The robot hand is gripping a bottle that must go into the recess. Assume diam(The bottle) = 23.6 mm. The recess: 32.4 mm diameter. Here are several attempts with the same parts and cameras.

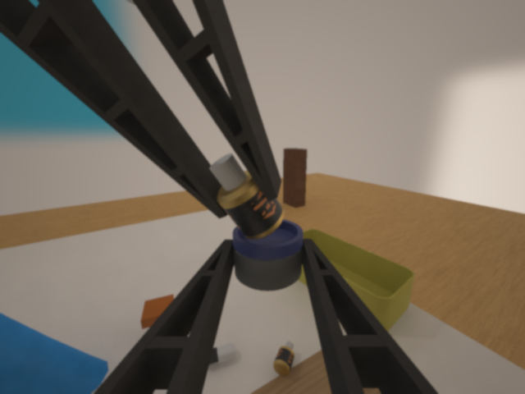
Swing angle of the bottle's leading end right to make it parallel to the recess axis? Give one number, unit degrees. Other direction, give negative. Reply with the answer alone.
-29
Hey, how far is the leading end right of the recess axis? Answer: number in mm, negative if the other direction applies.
-1.1
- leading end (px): (265, 224)
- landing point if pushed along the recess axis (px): (265, 234)

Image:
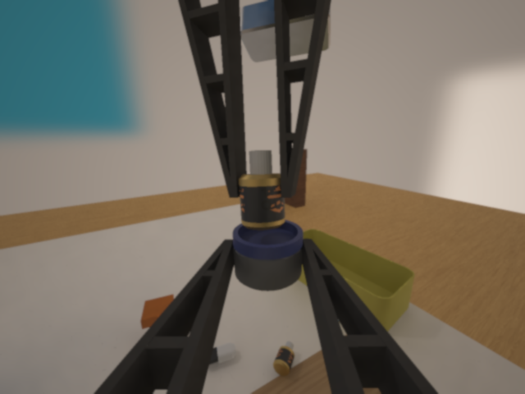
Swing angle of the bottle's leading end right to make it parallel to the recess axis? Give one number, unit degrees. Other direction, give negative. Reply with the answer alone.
-2
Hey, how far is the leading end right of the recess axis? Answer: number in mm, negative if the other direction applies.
-2.4
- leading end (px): (263, 224)
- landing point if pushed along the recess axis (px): (263, 229)

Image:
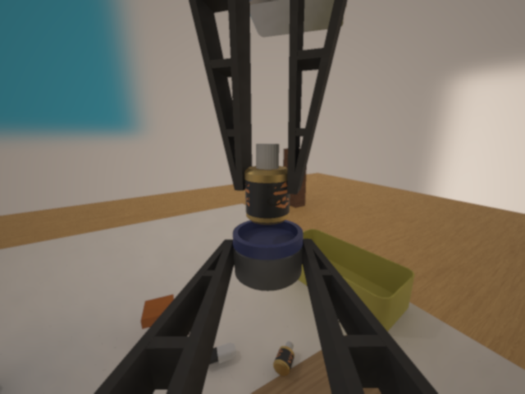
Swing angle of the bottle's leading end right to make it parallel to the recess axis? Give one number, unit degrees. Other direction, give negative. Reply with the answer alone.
0
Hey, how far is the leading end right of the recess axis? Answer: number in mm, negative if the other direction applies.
0.0
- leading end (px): (267, 217)
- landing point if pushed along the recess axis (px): (267, 227)

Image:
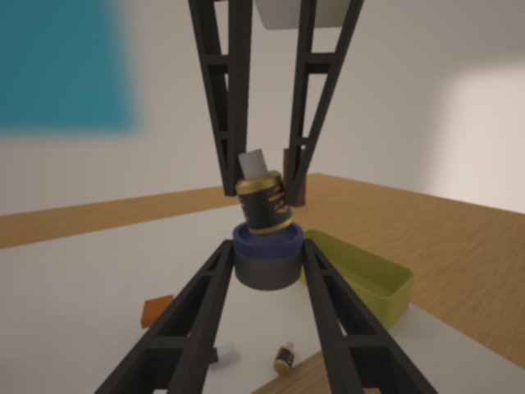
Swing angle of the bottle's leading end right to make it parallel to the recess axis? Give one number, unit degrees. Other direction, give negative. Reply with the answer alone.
-16
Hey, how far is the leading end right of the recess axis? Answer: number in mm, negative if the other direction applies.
2.3
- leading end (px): (272, 226)
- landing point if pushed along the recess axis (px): (272, 234)

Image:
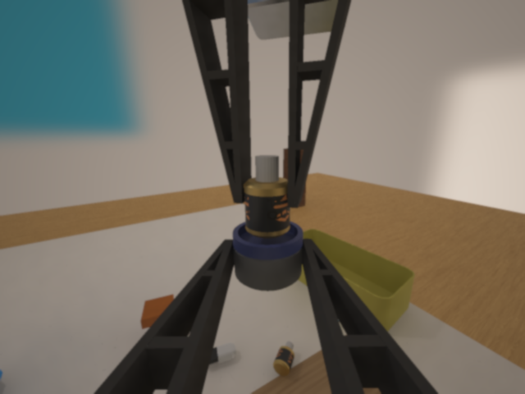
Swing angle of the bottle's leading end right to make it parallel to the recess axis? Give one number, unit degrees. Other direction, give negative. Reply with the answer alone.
0
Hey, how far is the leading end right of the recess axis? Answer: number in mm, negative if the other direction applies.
0.0
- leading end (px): (267, 230)
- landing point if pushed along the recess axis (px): (267, 230)

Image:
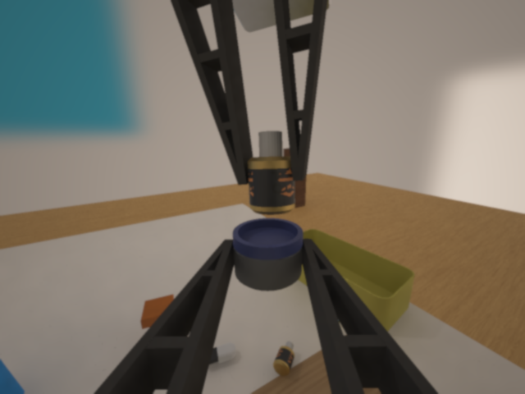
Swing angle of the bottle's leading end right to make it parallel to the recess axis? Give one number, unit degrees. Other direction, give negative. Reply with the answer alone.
-1
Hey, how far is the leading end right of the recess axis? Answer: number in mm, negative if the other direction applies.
2.6
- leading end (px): (272, 210)
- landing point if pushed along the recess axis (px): (272, 230)

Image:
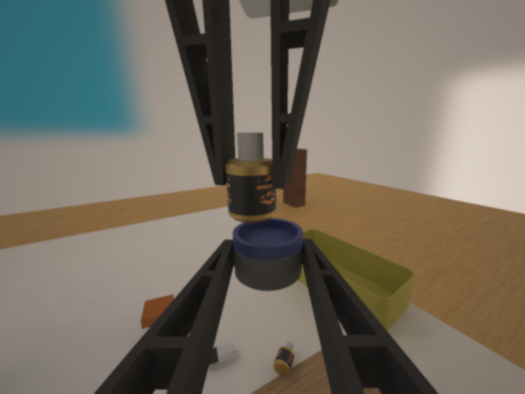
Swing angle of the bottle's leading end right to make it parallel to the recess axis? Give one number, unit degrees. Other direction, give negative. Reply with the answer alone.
0
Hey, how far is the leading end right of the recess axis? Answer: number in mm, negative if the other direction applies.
-7.7
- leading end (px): (252, 215)
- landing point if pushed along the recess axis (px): (253, 236)

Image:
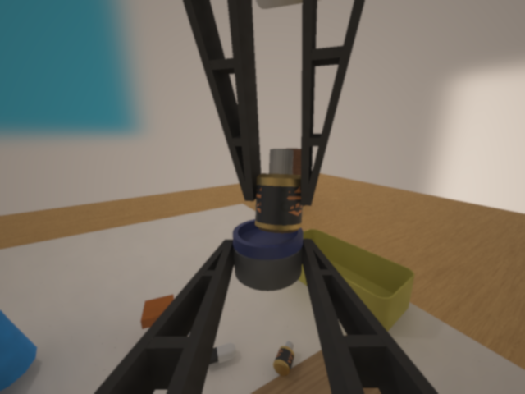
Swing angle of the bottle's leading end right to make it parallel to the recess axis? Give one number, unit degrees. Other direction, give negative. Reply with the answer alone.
3
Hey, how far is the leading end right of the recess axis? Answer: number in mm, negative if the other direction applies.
5.3
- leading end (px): (278, 228)
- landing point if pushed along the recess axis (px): (278, 234)
